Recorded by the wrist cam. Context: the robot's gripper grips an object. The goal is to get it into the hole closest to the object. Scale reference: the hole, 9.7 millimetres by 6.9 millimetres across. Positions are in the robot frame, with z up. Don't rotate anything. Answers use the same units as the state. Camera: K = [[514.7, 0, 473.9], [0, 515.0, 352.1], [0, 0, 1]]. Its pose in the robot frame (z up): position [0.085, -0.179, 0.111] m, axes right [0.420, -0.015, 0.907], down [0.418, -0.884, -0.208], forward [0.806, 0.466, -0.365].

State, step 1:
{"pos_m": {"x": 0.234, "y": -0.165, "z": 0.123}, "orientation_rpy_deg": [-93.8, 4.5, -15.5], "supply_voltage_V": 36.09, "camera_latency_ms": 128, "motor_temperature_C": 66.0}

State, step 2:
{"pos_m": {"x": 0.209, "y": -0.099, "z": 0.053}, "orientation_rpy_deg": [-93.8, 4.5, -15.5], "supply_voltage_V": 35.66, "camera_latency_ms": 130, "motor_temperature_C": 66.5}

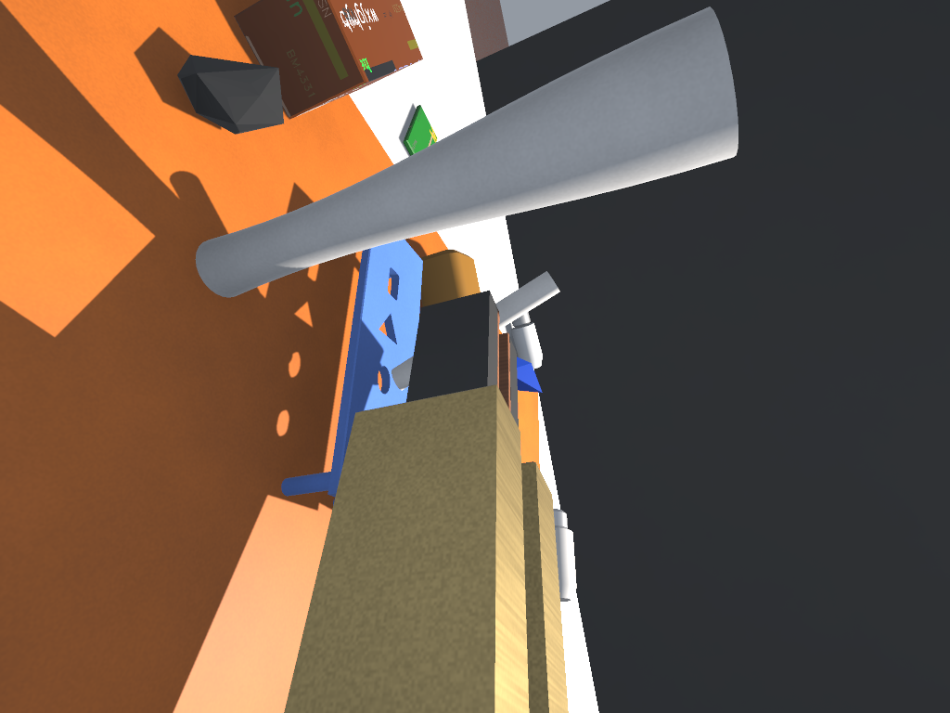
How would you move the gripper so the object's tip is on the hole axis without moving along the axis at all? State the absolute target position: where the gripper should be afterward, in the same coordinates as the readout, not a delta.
{"x": 0.209, "y": -0.098, "z": 0.053}
